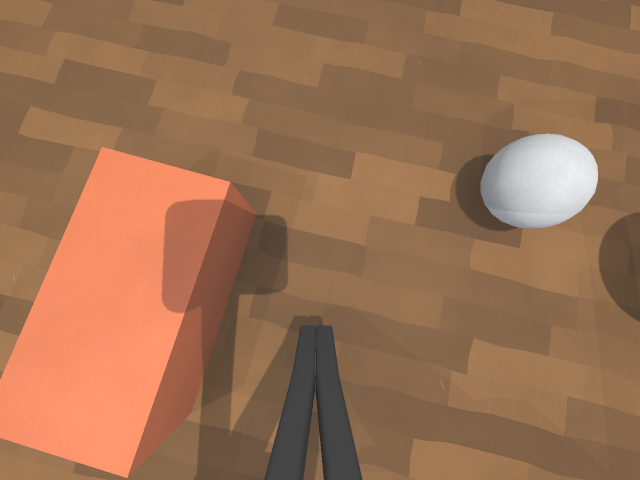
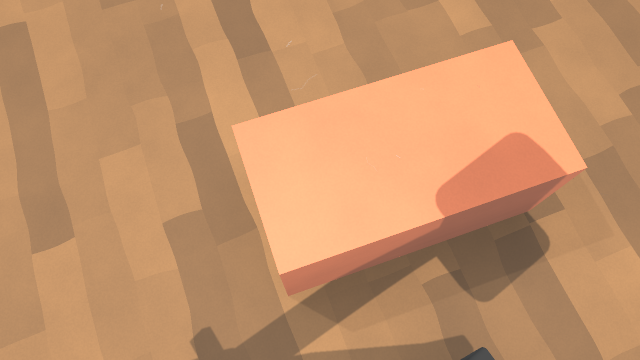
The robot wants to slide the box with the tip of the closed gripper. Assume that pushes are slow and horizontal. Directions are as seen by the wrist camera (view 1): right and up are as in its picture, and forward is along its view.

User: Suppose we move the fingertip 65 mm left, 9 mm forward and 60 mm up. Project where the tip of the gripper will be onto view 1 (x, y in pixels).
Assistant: (192, 217)

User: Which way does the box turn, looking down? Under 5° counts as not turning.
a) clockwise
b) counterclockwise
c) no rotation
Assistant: b
